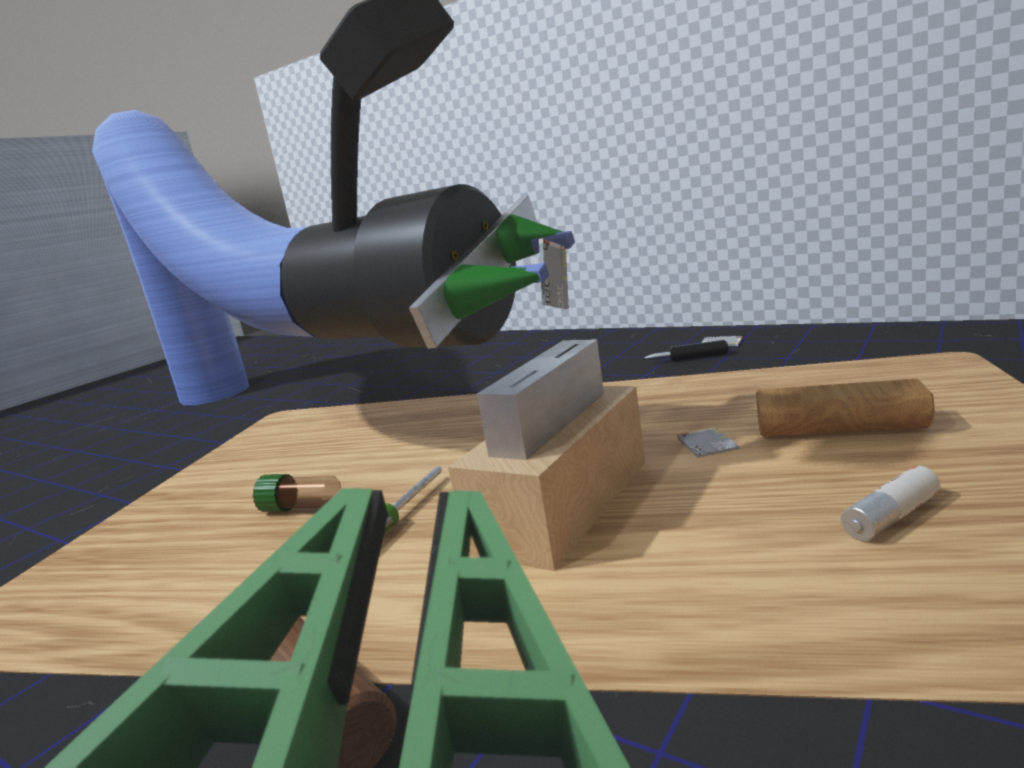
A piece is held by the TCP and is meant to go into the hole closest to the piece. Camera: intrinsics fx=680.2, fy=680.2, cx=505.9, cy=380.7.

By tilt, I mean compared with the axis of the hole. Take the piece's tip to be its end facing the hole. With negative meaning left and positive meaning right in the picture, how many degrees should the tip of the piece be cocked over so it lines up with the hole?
6°
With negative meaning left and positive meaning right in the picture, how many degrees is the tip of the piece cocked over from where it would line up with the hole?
-6°
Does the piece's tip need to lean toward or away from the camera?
It needs to lean away from the camera.
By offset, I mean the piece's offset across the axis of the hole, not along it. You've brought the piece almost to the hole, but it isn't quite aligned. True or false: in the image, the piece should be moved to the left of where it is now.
False
